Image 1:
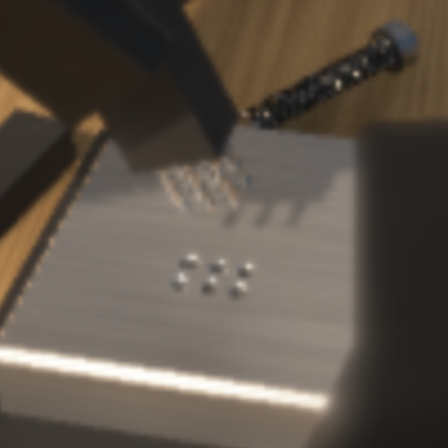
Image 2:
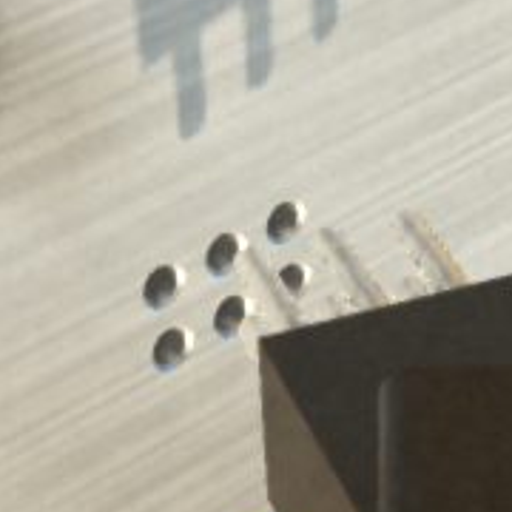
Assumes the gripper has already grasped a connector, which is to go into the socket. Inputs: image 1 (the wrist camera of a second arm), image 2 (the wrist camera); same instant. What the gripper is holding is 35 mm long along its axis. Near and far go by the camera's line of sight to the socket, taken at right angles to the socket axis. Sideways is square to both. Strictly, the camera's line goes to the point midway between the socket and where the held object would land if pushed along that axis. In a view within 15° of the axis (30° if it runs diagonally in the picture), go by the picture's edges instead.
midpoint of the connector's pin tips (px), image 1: (215, 196)
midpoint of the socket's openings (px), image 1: (213, 276)
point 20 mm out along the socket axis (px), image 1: (196, 146)
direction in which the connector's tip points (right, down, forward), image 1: [0.36, 0.76, 0.54]
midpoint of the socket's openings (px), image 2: (229, 284)
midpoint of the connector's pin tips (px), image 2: (330, 274)
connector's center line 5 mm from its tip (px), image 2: (372, 340)
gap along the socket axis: 0.0083 m
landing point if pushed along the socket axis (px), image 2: (211, 198)
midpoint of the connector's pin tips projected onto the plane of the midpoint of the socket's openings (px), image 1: (222, 248)
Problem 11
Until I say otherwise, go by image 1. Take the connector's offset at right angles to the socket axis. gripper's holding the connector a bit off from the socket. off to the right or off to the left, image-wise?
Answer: to the right
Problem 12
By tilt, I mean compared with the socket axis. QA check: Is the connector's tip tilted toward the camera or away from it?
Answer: The tip is tilted 7° toward the camera.
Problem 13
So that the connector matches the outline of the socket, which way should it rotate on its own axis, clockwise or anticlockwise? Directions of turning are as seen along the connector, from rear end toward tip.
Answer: anticlockwise
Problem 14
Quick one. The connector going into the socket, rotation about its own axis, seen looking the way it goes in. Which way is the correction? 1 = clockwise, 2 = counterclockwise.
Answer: 2
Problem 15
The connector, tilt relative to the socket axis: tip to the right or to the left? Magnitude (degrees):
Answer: right, 18 degrees
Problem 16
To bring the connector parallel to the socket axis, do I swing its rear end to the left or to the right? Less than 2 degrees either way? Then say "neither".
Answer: right
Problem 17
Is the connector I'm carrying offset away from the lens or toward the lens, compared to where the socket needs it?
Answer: It's offset away from the lens.
